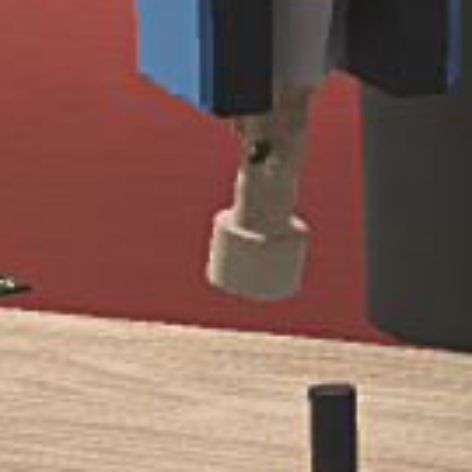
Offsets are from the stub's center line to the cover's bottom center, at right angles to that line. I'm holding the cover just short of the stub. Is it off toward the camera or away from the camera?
It's off away from the camera.
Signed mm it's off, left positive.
10.0 mm
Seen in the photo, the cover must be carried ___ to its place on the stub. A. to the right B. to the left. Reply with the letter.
A
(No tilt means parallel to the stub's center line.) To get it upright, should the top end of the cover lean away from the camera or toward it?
away
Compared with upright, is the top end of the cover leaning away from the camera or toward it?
toward
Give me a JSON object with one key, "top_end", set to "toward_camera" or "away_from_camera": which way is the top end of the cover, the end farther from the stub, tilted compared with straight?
{"top_end": "toward_camera"}
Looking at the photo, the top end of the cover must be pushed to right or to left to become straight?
left
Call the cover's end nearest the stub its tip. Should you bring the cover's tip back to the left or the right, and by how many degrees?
The right, 10°
